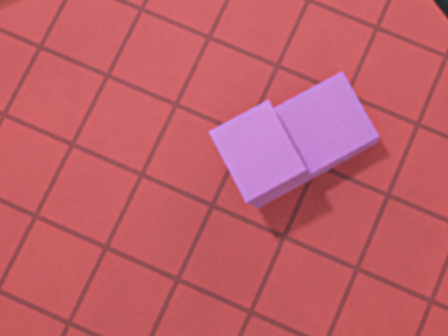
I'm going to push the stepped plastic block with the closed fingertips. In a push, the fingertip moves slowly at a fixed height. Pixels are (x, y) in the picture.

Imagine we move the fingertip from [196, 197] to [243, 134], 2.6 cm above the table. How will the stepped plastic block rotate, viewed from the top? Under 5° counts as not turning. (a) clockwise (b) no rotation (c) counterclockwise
a
